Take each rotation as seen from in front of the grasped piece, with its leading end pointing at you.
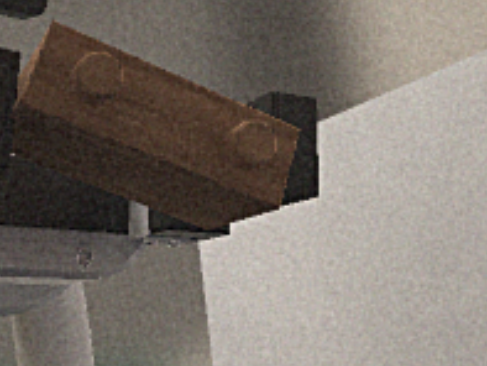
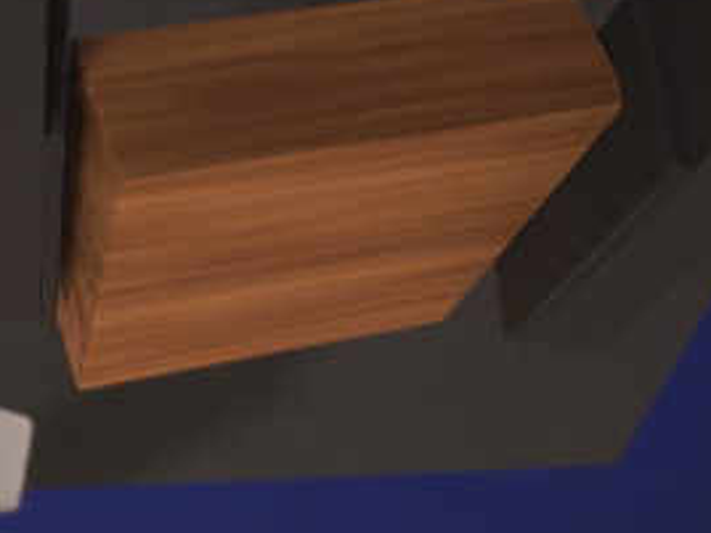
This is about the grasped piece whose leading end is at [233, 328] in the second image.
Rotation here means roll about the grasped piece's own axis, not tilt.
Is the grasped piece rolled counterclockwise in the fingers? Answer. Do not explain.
No

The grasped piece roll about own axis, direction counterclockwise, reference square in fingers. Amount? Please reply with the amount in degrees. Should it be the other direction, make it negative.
-16

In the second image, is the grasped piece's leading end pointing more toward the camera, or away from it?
Away

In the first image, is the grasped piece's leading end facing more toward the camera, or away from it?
Toward
